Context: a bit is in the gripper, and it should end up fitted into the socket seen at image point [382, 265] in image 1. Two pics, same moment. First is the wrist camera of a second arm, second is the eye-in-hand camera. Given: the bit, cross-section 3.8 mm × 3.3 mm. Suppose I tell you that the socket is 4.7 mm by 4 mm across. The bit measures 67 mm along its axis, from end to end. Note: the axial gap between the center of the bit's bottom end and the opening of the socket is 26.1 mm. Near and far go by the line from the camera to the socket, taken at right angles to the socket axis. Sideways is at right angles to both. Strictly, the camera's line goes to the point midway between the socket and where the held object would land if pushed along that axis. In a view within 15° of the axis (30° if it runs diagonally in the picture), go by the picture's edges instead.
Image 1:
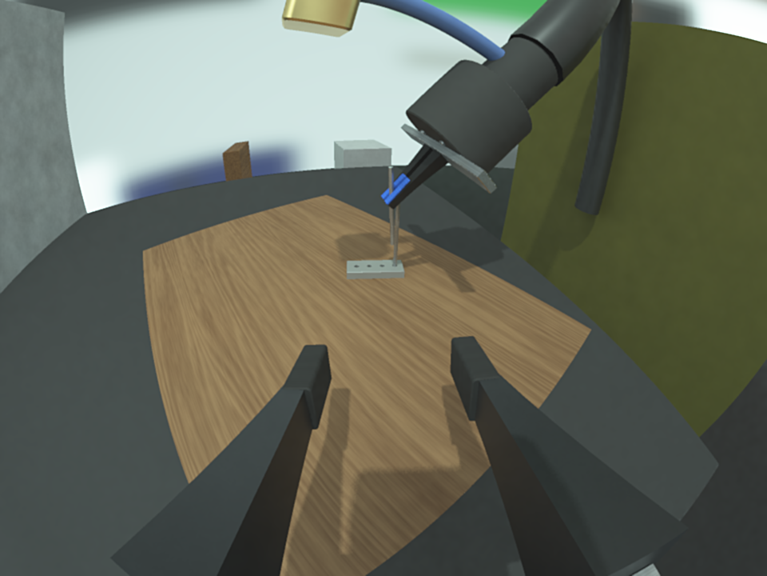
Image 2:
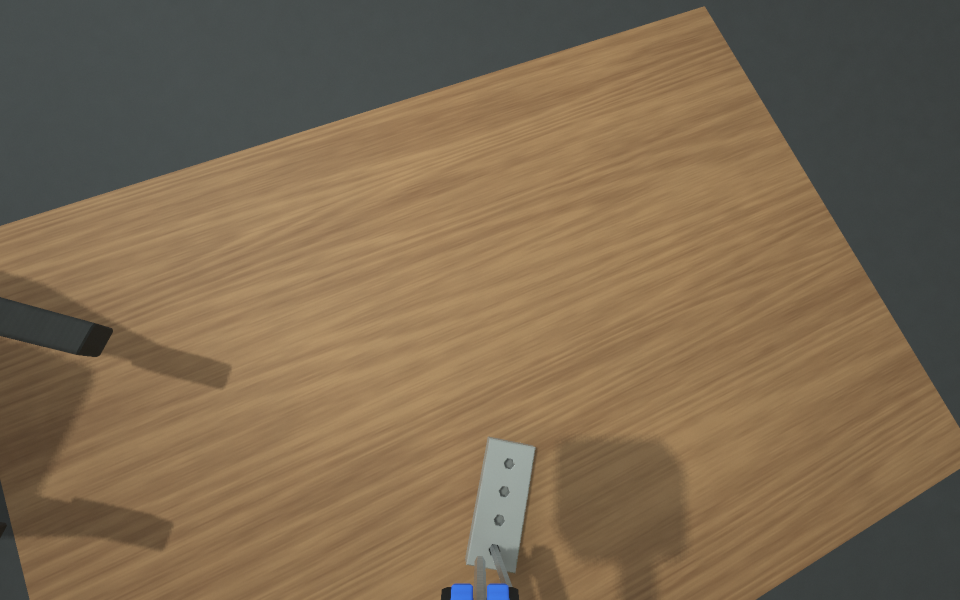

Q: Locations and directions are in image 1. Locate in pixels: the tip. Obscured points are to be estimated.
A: (392, 244)

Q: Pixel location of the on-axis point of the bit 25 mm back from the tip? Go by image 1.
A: (392, 217)

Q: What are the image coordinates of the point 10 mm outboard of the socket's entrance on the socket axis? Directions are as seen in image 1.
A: (382, 255)

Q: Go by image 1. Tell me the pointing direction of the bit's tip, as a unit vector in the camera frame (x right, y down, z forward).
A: [0.03, 0.75, 0.66]

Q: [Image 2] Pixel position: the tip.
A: (479, 561)

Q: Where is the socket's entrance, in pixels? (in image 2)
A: (499, 520)

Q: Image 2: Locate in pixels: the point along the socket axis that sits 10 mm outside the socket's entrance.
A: (503, 528)

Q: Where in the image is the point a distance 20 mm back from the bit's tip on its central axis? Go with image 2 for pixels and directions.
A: (479, 581)

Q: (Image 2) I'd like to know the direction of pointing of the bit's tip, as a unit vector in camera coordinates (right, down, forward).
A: [0.00, 0.30, 0.96]

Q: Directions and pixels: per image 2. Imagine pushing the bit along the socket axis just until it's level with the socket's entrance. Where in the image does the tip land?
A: (473, 534)

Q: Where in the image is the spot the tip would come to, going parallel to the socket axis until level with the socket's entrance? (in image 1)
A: (391, 271)

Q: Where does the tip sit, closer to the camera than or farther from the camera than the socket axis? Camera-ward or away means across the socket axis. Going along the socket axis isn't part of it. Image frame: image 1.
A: Closer

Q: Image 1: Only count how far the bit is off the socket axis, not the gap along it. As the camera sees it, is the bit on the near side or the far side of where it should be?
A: the near side

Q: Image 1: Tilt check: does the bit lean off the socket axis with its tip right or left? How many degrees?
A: 3 degrees right

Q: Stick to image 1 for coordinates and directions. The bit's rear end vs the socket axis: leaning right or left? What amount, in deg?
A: 3 degrees left

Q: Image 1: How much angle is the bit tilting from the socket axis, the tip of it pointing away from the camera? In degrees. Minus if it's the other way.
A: 7

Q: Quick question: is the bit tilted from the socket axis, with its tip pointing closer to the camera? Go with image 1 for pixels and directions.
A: No

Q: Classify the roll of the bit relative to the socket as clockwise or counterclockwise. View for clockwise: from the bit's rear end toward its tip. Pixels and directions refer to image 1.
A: Counterclockwise

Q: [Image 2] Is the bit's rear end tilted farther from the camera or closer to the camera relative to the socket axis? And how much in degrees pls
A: 7 degrees closer

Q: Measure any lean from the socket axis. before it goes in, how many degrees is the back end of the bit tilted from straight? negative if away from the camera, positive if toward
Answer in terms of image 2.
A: +7°
